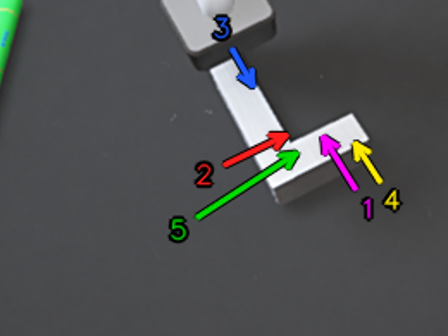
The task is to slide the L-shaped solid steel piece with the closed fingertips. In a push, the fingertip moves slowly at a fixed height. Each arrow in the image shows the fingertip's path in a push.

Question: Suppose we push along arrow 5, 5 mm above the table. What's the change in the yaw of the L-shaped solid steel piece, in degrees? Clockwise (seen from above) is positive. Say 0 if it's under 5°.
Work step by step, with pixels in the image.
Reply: The push goes from (198, 216) to (295, 153).
In the image, it goes mostly right.
The center of mass is at (278, 133). Projected to the push's height, it's at (280, 139).
The push's line passes below the center of mass.
Pushing right, below the center of mass, turns it counterclockwise.
Answer: -25
